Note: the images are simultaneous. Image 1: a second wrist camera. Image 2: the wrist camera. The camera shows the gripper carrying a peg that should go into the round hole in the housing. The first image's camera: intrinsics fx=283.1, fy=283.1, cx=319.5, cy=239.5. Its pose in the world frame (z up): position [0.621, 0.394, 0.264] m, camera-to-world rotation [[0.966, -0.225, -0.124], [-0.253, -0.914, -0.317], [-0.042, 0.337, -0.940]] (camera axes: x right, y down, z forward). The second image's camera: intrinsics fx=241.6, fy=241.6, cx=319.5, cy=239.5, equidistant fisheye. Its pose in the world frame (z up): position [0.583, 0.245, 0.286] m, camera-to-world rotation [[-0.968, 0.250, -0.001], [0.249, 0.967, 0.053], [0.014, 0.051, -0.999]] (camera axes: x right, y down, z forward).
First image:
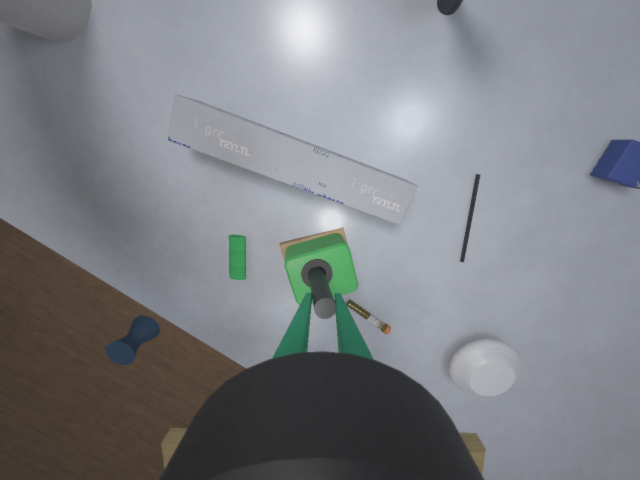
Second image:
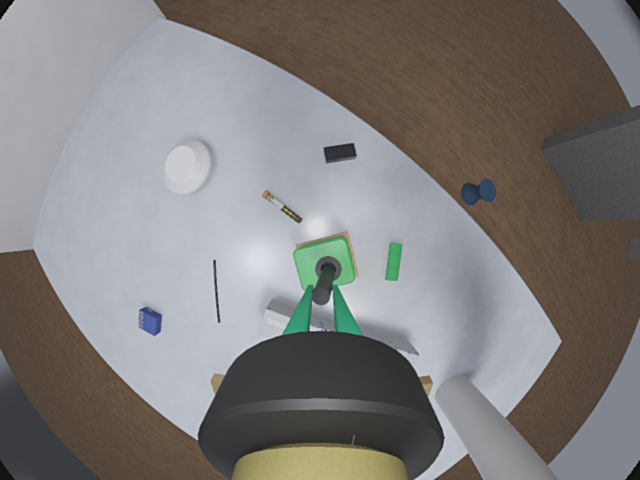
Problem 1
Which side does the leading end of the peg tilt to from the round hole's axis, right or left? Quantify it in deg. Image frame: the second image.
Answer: 0 degrees

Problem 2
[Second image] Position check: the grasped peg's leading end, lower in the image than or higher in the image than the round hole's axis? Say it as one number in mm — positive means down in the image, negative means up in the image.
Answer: 0.7

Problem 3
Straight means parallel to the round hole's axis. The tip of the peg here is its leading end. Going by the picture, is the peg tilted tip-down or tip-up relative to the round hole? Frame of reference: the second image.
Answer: tip-up

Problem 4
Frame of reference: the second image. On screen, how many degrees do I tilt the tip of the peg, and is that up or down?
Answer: 6°, down
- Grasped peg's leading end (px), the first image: (316,275)
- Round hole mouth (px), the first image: (317,274)
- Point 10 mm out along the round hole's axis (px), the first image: (318,279)
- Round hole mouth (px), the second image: (328,269)
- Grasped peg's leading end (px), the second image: (328,270)
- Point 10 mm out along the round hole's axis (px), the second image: (327,271)
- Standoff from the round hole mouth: 3.0 mm
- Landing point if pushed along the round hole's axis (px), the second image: (329,270)
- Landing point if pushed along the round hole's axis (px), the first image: (316,273)
